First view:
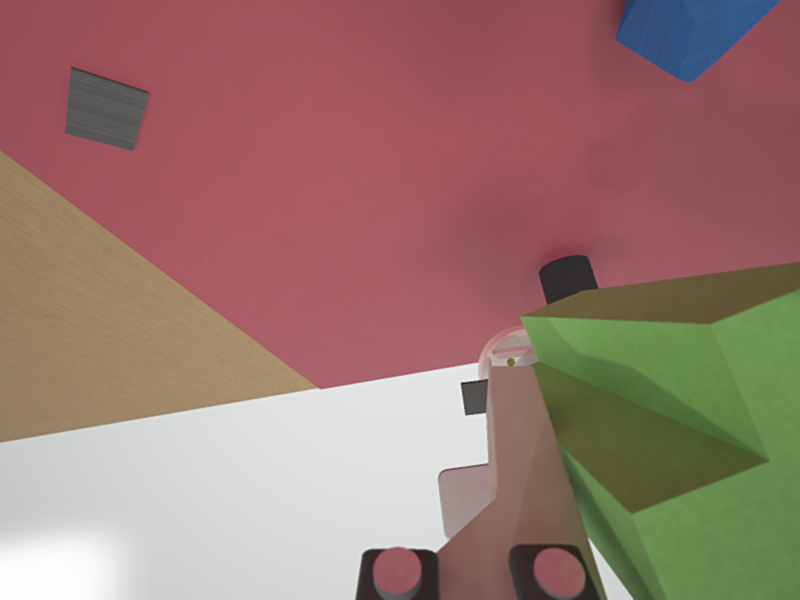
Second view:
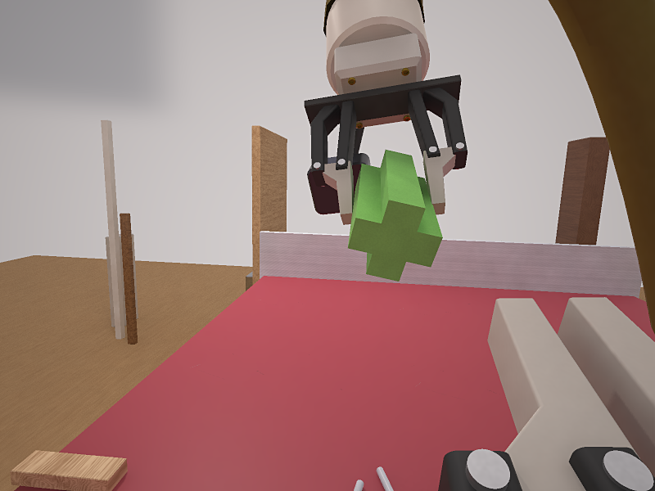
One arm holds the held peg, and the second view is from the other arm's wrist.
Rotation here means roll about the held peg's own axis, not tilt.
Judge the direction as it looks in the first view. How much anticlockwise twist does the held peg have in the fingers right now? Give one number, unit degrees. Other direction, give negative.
21.1
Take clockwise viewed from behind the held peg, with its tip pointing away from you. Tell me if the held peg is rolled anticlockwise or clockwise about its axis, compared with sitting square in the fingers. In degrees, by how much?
anticlockwise, 21.1°
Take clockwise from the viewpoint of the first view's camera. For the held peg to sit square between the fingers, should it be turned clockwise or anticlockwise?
clockwise
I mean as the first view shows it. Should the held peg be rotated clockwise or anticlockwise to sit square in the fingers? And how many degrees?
clockwise, 21.1°
